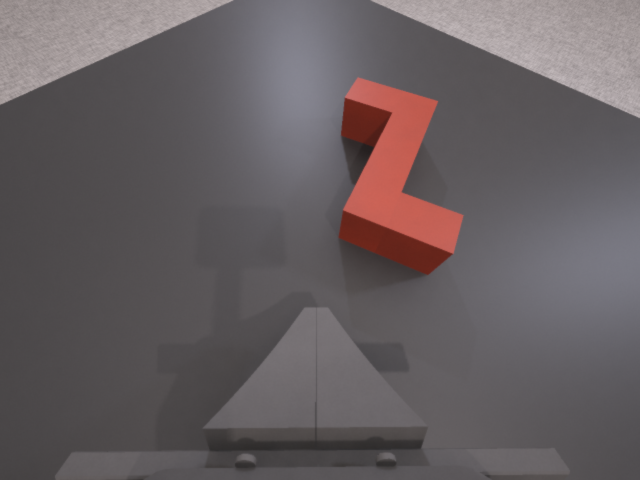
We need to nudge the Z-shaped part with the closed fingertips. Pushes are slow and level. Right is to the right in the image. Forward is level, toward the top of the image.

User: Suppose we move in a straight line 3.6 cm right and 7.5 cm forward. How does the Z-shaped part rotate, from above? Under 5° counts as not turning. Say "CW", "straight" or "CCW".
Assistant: straight

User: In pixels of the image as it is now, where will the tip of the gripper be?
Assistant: [377, 188]

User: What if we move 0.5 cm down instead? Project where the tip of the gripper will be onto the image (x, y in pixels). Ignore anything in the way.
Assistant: [316, 317]

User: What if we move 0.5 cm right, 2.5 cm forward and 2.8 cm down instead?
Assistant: [324, 282]

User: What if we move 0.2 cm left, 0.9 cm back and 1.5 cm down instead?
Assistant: [312, 337]

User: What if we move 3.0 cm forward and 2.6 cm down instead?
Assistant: [316, 273]
